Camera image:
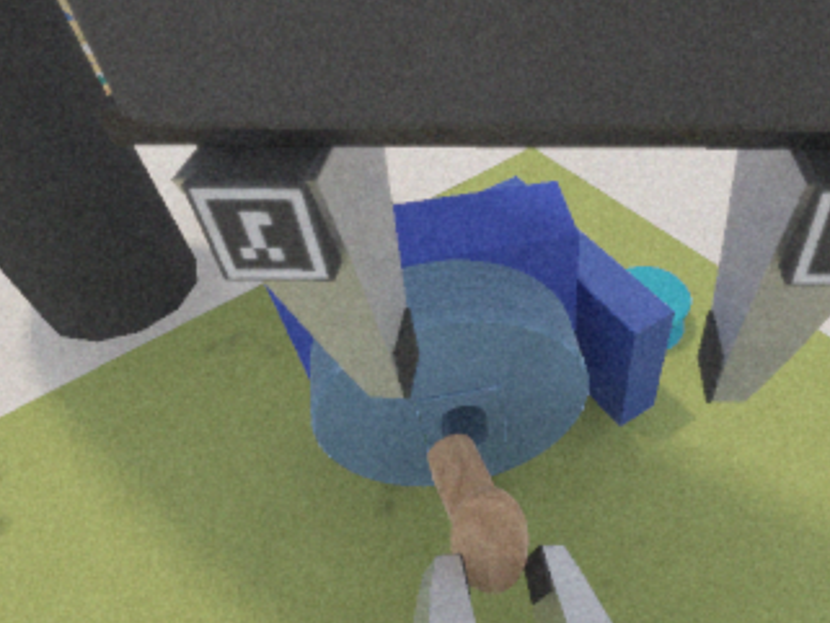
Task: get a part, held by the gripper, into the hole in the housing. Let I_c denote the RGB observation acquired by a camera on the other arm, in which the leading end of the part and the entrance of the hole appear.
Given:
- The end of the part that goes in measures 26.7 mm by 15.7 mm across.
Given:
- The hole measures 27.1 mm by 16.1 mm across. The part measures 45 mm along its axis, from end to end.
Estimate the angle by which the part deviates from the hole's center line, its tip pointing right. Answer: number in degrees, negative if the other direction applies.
-12
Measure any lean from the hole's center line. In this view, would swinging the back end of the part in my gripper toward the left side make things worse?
No
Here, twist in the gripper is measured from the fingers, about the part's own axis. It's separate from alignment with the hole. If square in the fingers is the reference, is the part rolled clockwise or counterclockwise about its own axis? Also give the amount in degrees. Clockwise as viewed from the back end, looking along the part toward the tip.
counterclockwise, 22 degrees
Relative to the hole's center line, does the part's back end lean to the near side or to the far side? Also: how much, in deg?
near side, 1 degree
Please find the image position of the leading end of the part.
[451, 457]
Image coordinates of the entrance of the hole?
[465, 428]
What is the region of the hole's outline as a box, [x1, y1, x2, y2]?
[440, 405, 488, 449]
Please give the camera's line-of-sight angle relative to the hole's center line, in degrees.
56 degrees
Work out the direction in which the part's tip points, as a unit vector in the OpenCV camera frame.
[-0.43, -0.70, 0.57]
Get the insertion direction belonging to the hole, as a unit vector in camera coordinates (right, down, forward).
[-0.23, -0.77, 0.60]
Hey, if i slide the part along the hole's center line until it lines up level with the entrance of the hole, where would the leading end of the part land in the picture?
[446, 428]
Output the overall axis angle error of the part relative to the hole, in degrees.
12 degrees
